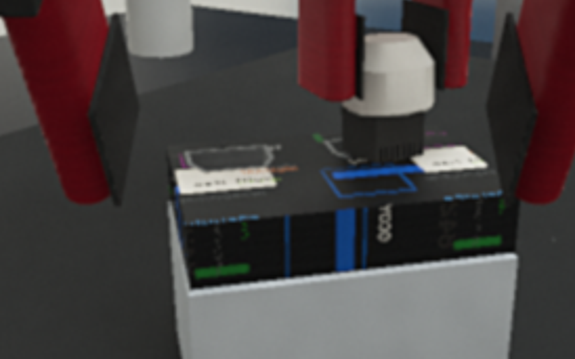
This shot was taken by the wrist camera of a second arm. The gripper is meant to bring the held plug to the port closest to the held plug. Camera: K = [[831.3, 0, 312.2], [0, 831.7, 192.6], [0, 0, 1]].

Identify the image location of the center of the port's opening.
(371, 147)
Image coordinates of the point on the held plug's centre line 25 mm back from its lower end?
(387, 56)
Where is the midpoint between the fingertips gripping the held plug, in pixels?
(382, 85)
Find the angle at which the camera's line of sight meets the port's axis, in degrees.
71°
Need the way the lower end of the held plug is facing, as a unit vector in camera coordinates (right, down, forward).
[0.03, 0.93, 0.36]
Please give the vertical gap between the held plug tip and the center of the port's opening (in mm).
1 mm
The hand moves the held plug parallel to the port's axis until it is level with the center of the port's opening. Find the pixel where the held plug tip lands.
(386, 156)
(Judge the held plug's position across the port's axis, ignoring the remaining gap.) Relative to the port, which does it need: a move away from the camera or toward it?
away
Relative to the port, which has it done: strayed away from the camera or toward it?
toward
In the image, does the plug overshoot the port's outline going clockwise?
No.
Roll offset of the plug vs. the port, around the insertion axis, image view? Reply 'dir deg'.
ccw 10
